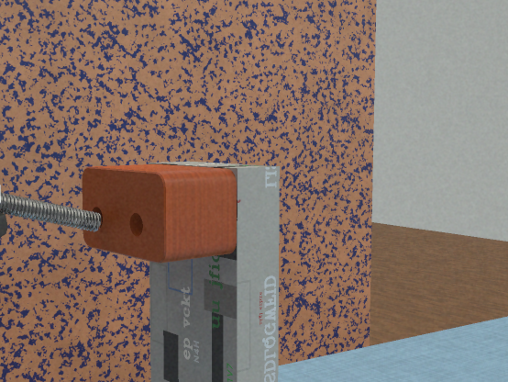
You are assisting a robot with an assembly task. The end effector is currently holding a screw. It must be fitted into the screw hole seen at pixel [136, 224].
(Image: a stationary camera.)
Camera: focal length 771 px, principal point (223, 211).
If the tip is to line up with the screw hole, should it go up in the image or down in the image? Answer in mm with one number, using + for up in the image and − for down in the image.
-1.7

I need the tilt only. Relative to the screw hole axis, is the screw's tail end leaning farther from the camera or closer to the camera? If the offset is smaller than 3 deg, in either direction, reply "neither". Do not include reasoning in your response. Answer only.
neither

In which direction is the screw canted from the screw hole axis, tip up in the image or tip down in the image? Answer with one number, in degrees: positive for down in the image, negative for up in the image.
+14.4

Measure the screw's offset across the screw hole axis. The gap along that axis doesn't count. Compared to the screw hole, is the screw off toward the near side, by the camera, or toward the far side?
Toward the far side, 20.7 mm.

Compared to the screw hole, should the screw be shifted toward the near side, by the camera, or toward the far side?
Toward the near side, 20.7 mm.
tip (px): (96, 222)
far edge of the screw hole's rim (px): (129, 225)
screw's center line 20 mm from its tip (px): (38, 210)
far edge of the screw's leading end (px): (91, 222)
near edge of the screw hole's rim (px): (142, 224)
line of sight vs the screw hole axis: 57.3 deg
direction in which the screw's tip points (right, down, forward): [0.75, 0.18, 0.64]
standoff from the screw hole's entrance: 0.8 mm
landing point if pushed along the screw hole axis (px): (99, 222)
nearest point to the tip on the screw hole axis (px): (133, 224)
